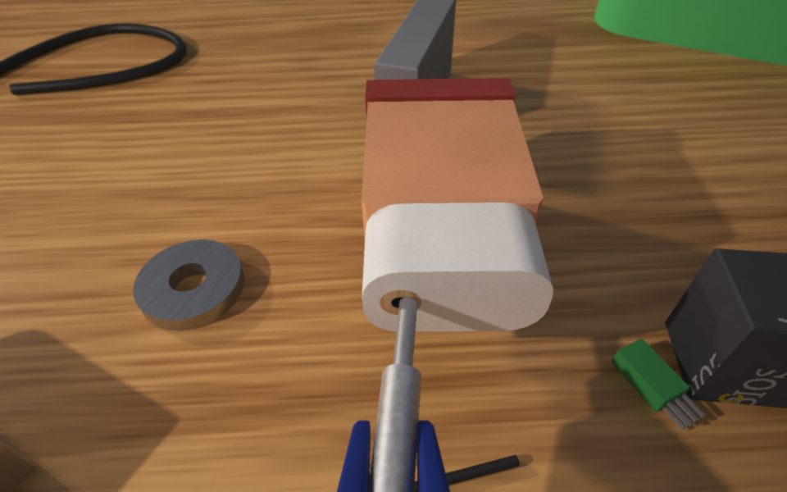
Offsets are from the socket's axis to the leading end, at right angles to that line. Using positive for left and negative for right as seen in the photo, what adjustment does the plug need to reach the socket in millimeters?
+2 mm

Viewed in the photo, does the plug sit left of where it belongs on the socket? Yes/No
No

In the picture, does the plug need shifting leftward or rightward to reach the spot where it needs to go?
It needs shifting leftward.

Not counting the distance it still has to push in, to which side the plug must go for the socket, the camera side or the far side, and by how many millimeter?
To the far side, 1 mm.

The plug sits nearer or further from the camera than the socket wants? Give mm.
Nearer, 1 mm.

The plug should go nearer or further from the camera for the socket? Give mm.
Further, 1 mm.

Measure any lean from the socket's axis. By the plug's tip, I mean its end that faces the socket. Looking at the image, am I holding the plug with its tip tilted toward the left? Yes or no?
No
